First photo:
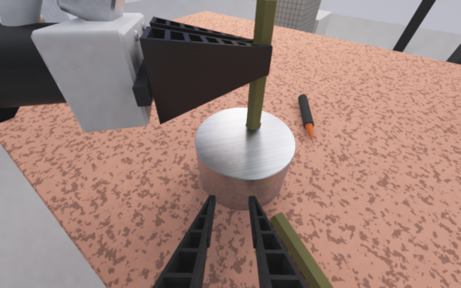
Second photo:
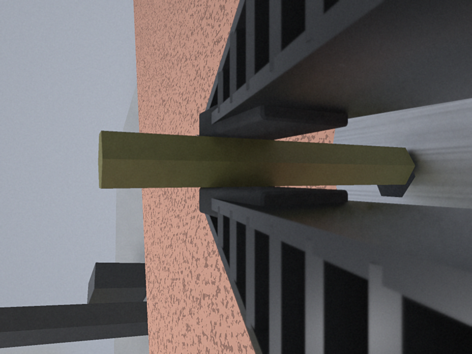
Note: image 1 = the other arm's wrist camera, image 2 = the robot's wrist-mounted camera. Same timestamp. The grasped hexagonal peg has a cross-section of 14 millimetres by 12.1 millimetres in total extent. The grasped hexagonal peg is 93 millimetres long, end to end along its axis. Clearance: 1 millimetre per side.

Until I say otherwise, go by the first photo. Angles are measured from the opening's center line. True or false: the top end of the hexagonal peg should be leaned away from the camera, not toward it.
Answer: False
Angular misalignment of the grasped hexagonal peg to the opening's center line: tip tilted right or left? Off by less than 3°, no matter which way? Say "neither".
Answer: neither
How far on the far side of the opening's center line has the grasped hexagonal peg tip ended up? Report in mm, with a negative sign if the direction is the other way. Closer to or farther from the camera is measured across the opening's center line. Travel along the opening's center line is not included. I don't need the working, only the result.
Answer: -4
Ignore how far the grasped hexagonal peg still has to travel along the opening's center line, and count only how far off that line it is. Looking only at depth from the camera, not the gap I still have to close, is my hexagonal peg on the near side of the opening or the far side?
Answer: It's on the near side.
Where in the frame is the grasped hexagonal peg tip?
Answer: (252, 125)
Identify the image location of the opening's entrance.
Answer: (253, 124)
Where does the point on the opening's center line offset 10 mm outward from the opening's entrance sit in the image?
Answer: (254, 115)
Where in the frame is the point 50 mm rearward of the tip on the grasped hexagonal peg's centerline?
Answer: (259, 70)
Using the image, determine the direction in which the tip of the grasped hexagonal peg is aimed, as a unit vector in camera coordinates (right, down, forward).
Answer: [-0.02, 0.78, 0.62]
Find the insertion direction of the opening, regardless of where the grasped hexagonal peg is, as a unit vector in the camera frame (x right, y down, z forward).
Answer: [-0.02, 0.69, 0.72]
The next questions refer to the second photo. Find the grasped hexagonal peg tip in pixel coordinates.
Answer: (396, 166)
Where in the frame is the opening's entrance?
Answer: (393, 176)
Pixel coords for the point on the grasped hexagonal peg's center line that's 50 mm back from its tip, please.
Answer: (269, 163)
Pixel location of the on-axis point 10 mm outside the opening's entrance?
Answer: (373, 172)
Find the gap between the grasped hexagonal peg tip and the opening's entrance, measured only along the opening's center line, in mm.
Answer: 1 mm
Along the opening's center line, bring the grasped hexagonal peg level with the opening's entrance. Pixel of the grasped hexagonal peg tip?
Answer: (398, 166)
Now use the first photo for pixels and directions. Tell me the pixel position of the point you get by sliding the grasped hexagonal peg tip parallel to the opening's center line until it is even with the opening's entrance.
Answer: (252, 126)
